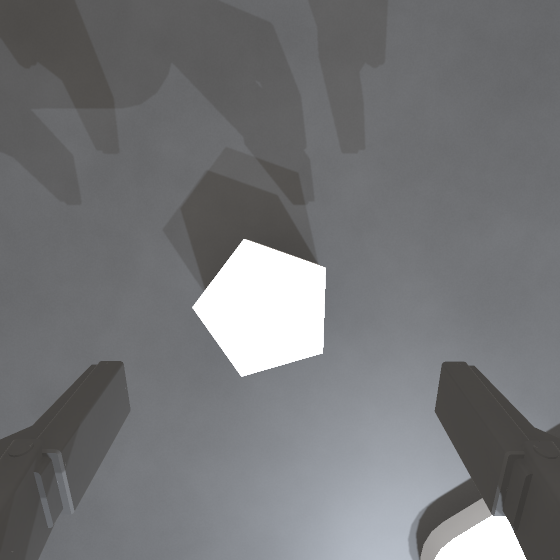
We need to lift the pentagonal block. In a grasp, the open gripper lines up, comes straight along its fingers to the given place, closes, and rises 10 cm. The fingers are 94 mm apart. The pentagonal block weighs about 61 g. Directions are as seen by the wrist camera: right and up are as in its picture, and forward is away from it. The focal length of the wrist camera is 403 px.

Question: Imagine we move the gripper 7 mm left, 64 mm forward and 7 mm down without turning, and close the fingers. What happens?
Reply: It slips out as the fingers close.
